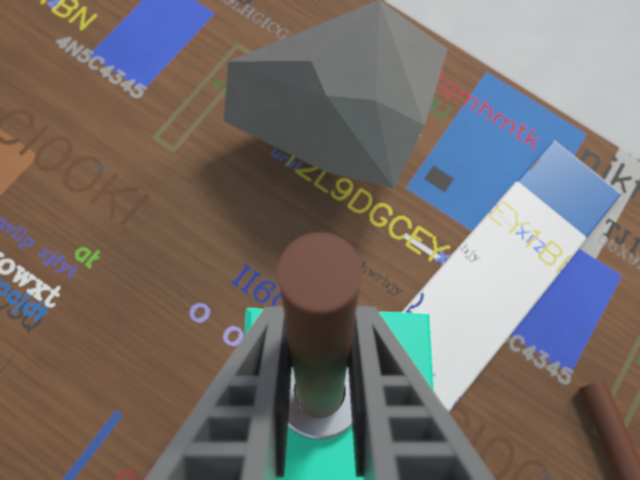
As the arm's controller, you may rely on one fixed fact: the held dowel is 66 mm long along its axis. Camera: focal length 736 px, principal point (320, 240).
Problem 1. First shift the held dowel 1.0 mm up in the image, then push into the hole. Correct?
No. Swing the held dowel's top 7° right, pivoting on its tip. Then make that move, and push it straight in.
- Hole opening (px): (319, 390)
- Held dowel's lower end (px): (319, 395)
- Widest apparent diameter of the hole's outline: 53 px
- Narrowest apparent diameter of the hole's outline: 52 px
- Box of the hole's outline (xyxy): [293, 364, 345, 417]
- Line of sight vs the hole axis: 11°
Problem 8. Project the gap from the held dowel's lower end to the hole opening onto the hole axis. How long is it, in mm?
Can't tell exactly when looking along the axis: about 0 to 12 mm. A look from the side would settle it.
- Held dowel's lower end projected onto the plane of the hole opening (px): (319, 395)
